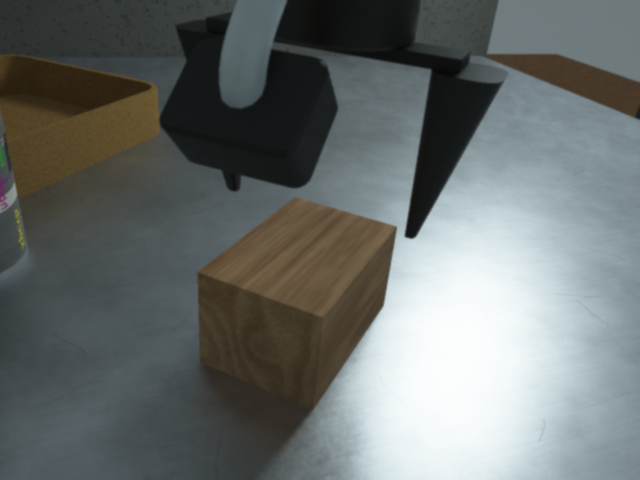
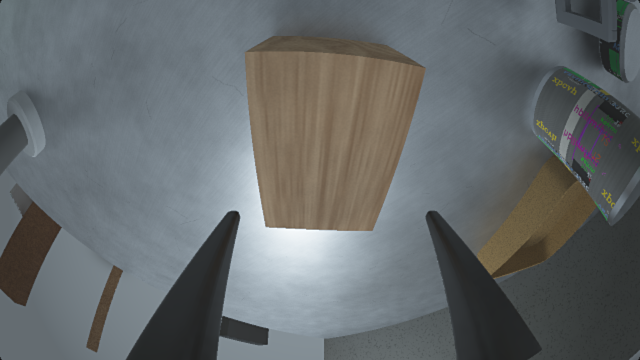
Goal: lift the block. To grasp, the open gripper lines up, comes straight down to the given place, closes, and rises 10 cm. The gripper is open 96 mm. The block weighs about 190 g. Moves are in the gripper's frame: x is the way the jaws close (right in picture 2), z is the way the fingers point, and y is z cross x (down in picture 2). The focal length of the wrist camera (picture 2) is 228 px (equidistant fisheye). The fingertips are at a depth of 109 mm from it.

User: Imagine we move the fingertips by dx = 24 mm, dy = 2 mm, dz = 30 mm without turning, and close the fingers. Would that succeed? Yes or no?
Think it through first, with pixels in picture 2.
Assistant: Open fingertips: (292, 178) and (441, 179)
Their height above the table: 31 mm
Way in: a finger hits the block at (279, 205).
Answer: No

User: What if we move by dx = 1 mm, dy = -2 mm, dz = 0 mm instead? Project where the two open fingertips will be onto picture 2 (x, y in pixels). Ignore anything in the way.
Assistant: (240, 212) and (428, 212)

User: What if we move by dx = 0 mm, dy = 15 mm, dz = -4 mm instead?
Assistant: (244, 239) and (419, 237)

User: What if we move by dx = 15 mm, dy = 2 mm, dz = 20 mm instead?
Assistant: (274, 190) and (436, 190)

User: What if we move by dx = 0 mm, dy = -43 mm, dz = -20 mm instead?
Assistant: (195, 174) and (481, 177)

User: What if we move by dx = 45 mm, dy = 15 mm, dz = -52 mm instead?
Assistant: (333, 332) and (507, 298)

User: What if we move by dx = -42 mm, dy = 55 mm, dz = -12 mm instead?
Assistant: (200, 274) and (339, 283)

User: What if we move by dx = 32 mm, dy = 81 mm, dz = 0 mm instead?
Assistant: (307, 281) and (423, 274)
